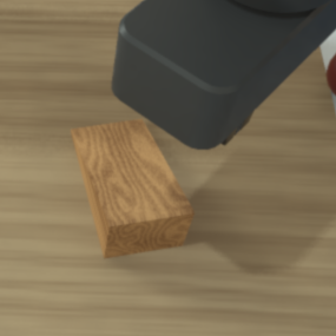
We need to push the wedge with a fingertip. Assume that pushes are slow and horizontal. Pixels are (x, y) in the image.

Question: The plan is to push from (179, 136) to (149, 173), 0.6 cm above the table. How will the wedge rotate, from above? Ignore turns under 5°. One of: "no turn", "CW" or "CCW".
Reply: CCW
